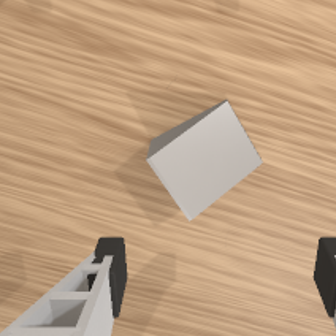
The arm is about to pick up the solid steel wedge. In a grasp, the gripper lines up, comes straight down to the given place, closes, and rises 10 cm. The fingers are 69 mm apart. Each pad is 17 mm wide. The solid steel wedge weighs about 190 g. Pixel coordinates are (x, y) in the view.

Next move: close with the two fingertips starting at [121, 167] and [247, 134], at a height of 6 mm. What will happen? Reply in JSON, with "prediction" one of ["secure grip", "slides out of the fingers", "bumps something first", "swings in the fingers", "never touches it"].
{"prediction": "slides out of the fingers"}
